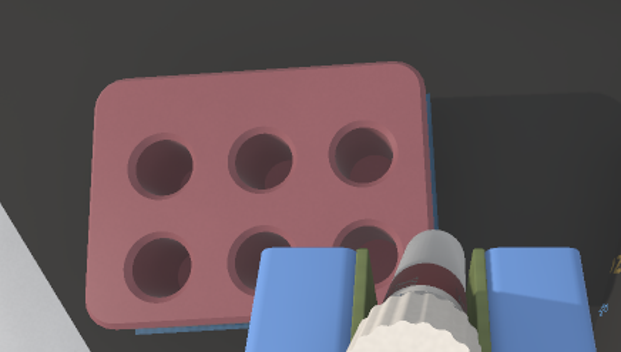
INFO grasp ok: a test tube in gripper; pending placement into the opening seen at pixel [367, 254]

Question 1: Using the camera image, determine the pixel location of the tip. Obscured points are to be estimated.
(434, 258)
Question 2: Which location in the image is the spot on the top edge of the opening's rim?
(367, 224)
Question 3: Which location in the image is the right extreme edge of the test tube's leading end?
(461, 258)
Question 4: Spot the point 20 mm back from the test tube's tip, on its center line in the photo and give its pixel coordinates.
(429, 286)
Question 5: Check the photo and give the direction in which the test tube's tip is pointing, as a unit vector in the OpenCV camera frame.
[0.07, -0.17, 0.98]
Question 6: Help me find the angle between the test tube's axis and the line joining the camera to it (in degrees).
13.9 degrees
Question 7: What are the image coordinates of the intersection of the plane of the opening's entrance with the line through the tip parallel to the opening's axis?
(434, 266)
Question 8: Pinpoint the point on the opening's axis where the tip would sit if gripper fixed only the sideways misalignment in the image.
(357, 245)
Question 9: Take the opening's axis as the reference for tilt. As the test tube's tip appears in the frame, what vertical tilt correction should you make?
Tip tilted down
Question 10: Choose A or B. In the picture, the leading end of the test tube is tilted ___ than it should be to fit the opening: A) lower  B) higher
B
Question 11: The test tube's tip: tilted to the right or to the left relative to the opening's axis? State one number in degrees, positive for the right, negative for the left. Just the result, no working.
+2.5
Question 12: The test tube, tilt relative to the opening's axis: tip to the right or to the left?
Right
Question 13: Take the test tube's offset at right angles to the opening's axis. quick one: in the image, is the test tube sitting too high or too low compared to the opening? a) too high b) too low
b
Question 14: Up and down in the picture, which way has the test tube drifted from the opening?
Down
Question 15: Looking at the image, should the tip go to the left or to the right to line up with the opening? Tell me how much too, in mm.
Left, 16 mm
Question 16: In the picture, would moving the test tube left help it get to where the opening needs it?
Yes
